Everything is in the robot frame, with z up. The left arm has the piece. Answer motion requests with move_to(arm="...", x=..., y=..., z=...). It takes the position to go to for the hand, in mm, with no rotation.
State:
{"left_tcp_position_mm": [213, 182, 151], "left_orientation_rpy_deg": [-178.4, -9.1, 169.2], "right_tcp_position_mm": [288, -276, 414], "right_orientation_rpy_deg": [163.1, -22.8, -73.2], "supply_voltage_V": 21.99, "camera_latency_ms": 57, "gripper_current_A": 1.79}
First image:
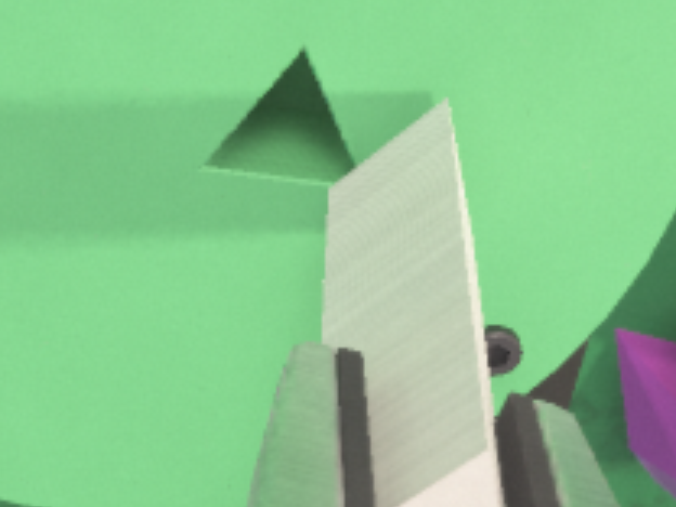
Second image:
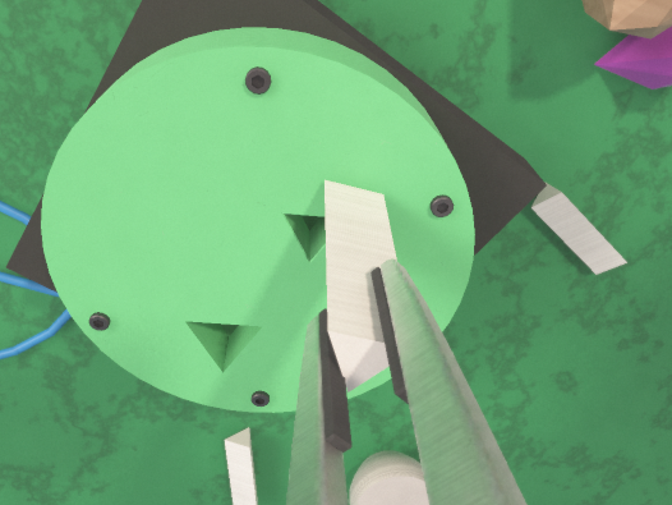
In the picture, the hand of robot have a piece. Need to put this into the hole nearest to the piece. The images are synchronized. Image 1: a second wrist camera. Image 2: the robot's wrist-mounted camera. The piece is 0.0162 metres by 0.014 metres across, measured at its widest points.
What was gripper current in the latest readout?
1.79 A
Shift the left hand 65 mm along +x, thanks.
move_to(arm="left", x=278, y=182, z=151)
